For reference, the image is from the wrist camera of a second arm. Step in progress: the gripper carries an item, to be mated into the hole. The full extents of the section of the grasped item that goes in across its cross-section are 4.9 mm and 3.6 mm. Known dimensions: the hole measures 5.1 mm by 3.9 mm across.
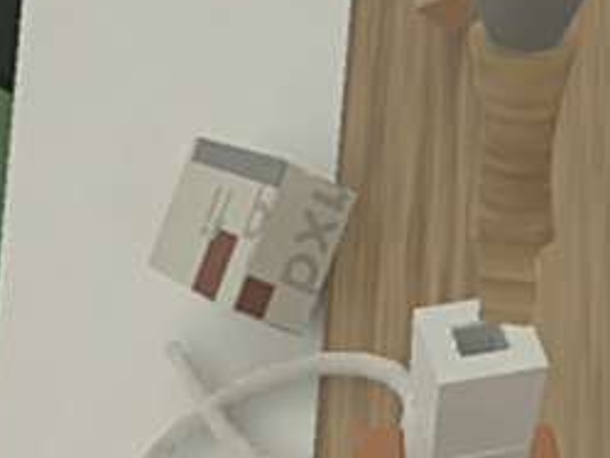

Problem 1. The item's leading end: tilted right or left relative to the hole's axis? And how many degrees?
3 deg right
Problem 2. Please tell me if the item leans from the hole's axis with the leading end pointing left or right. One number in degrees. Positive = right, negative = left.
3
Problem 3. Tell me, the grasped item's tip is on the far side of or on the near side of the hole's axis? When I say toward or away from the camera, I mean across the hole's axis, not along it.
Near side
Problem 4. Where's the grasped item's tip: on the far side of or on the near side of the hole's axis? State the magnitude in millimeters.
3.6 mm to the near side
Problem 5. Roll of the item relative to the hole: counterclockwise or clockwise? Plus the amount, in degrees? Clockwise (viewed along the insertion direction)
24 deg clockwise
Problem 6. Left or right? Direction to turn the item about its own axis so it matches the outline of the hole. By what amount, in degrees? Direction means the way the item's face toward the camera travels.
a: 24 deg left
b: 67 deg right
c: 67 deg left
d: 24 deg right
d
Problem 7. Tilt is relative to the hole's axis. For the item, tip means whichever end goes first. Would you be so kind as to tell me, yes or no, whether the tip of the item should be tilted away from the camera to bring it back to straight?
No
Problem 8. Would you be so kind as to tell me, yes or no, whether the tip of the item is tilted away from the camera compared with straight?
Yes
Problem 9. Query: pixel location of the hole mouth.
(480, 337)
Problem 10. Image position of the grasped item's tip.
(507, 310)
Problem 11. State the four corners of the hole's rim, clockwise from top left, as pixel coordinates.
(450, 327), (499, 319), (510, 347), (461, 355)
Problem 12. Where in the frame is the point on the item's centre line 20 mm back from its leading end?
(515, 169)
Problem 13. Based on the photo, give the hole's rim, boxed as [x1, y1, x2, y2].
[450, 319, 510, 355]
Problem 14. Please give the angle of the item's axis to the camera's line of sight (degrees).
32
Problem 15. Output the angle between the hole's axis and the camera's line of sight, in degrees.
42
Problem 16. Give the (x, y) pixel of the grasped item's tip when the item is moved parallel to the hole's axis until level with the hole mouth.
(497, 367)
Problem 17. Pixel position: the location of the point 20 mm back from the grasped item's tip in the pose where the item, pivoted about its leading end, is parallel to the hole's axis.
(536, 132)
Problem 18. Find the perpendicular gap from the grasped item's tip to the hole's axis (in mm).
4.2
